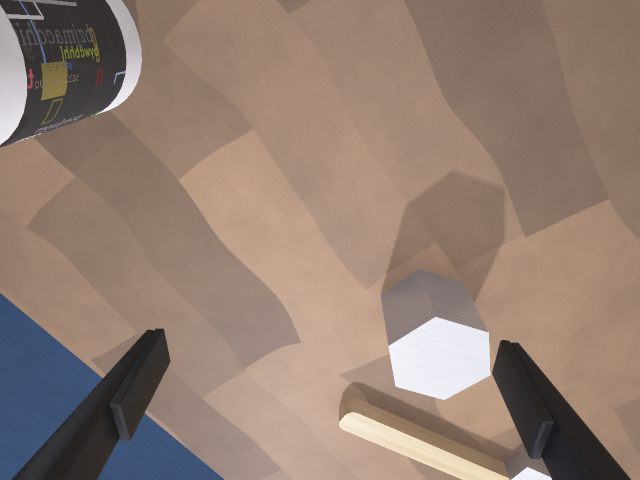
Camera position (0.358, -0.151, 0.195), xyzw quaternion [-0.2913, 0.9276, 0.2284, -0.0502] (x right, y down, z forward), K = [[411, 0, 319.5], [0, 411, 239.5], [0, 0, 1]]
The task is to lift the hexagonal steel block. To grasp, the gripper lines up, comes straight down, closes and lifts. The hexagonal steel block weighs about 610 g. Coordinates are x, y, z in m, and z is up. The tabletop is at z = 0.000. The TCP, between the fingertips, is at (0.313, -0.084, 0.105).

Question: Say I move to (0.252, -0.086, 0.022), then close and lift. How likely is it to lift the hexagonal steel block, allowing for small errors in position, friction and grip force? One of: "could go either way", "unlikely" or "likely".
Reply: unlikely

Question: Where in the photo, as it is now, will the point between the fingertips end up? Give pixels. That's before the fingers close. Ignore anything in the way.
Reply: (436, 288)
